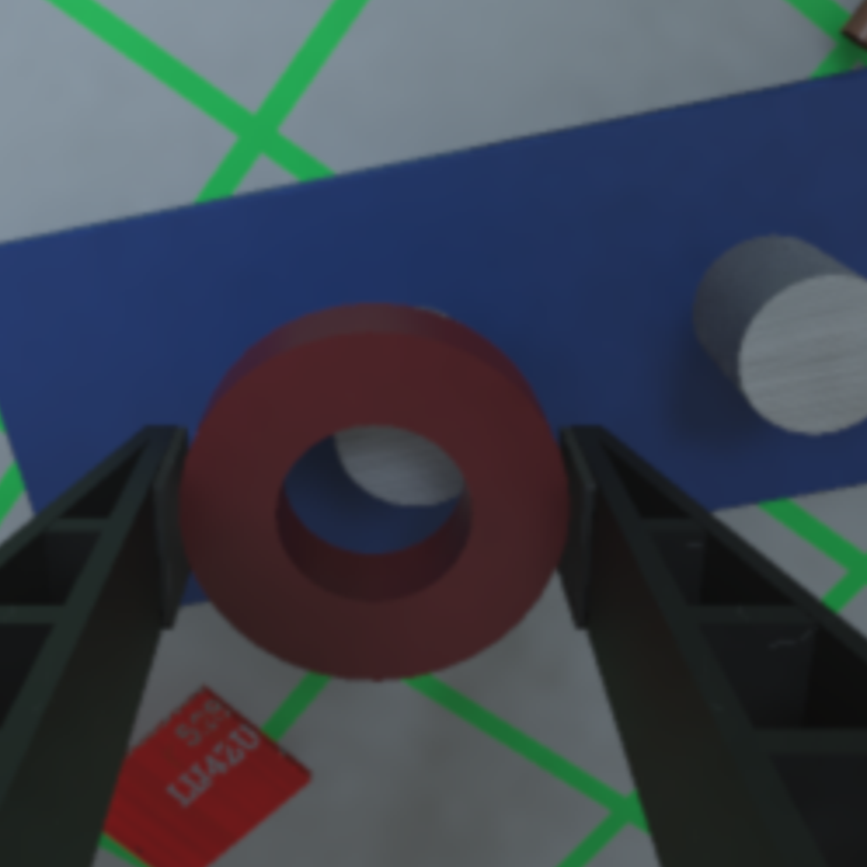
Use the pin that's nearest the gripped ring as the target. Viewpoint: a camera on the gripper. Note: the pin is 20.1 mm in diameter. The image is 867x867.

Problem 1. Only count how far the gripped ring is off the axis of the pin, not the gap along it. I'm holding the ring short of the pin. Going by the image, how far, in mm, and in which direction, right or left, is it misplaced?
6 mm, left
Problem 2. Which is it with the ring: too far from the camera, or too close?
Too far from the camera, 4 mm.
